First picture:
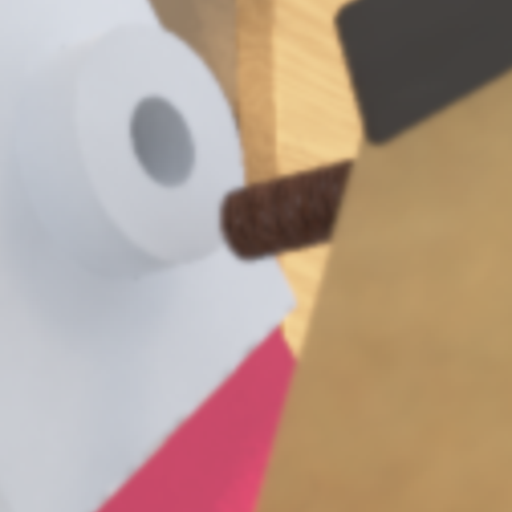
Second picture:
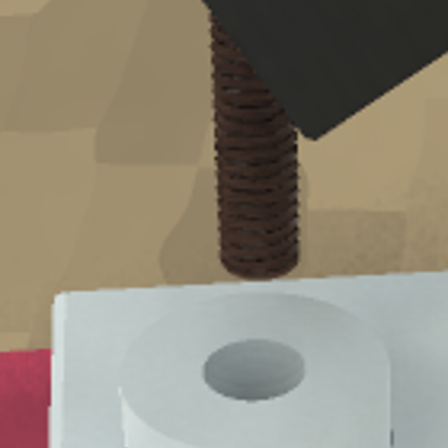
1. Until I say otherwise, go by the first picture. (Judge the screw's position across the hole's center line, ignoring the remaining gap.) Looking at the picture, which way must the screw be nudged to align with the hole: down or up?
Up
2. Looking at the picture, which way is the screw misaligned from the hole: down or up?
Down
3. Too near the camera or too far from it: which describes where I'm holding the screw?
Too far from it.
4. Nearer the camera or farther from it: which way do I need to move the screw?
Nearer the camera.
